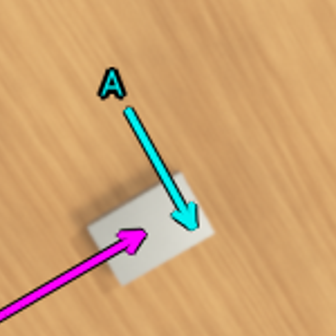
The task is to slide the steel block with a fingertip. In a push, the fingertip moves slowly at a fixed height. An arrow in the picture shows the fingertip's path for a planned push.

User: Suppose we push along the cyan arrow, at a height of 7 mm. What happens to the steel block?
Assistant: It slides, and turns clockwise by about 50° (seen from above).
